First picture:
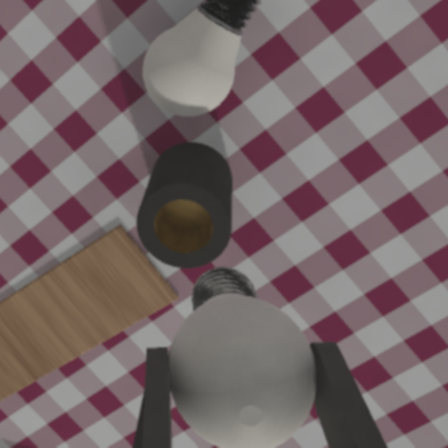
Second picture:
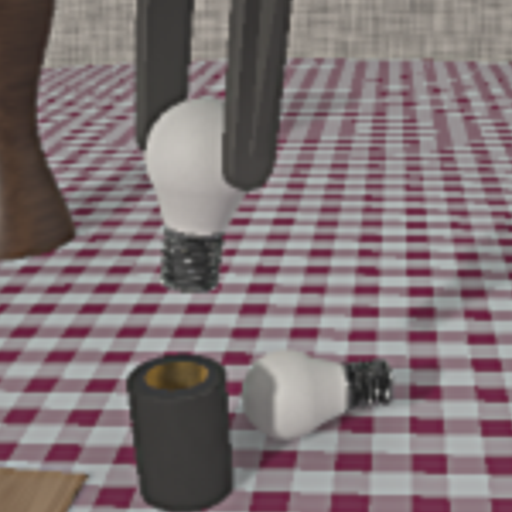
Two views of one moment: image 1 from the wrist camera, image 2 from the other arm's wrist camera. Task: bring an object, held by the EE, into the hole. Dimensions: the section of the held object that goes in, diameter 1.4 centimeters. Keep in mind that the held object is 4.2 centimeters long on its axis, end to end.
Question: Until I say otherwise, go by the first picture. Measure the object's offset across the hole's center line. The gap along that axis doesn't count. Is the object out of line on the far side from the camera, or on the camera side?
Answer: On the far side from the camera, 1.3 mm.
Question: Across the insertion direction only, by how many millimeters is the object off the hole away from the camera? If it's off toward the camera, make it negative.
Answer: +1.3 mm
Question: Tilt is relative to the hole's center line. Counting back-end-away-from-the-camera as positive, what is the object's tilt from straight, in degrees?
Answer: -8 degrees
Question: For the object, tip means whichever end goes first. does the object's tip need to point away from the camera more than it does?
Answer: no
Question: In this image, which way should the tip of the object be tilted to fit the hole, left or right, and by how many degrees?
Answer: Right, 6 degrees
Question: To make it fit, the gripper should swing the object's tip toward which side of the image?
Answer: Right
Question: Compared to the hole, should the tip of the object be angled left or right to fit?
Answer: Right.
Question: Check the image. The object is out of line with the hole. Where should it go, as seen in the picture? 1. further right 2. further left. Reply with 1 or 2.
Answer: 2
